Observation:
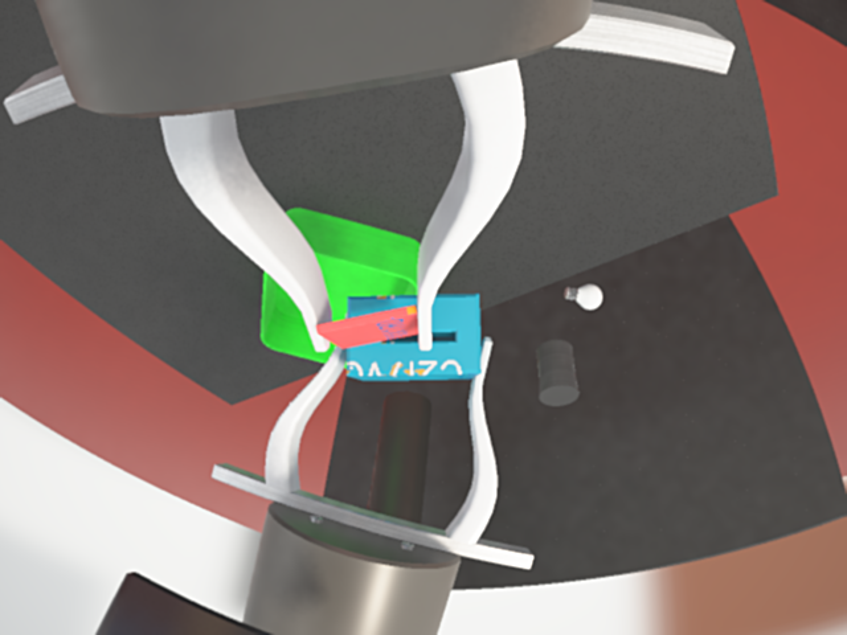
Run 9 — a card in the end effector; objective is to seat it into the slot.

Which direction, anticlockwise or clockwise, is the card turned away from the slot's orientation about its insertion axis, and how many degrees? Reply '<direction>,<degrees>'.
anticlockwise,10

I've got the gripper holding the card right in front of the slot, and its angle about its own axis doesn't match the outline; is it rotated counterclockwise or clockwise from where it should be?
It's rotated 10° counterclockwise from where it should be.

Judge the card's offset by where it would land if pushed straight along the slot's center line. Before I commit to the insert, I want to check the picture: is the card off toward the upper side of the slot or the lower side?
It's off toward the lower side in the picture.

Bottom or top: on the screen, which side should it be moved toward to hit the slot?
top

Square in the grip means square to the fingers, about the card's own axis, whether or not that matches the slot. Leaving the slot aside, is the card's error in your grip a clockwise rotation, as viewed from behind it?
No

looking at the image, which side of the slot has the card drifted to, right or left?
left

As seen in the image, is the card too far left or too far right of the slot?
Too far left

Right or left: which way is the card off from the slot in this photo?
It's off to the left.
